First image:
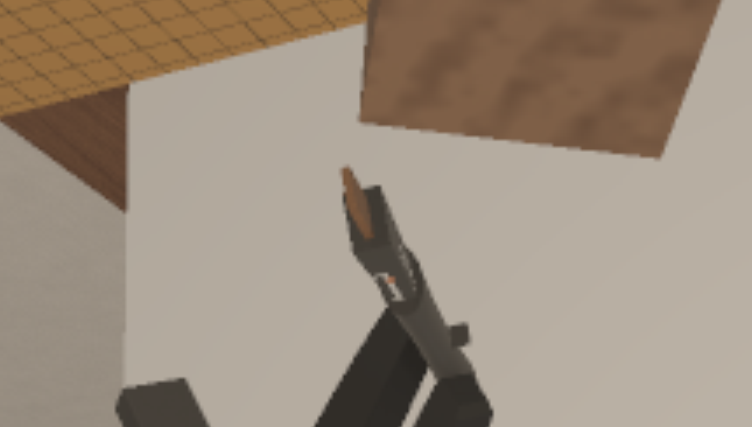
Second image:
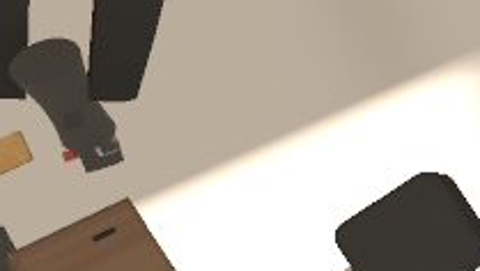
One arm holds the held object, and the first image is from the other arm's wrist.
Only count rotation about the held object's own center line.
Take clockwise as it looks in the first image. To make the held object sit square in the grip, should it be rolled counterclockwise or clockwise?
counterclockwise
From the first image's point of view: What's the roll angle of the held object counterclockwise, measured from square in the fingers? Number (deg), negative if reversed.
-18
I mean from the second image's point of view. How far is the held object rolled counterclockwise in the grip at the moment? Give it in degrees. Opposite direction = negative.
18
